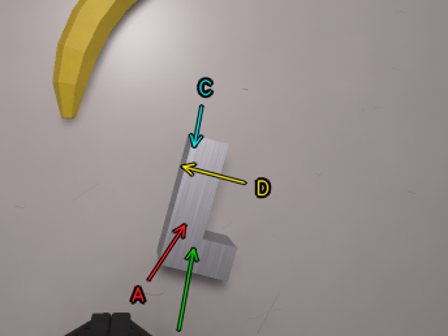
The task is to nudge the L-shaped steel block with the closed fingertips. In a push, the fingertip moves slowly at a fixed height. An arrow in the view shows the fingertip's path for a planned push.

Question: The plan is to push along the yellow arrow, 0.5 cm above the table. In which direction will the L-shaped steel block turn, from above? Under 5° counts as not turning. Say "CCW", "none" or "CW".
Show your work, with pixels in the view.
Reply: The push goes from [244, 182] to [183, 166].
In the view, it goes mostly left.
The center of mass is at [194, 212].
The push's line passes above the center of mass.
Pushing left, above the center of mass, turns it counterclockwise.
Answer: CCW
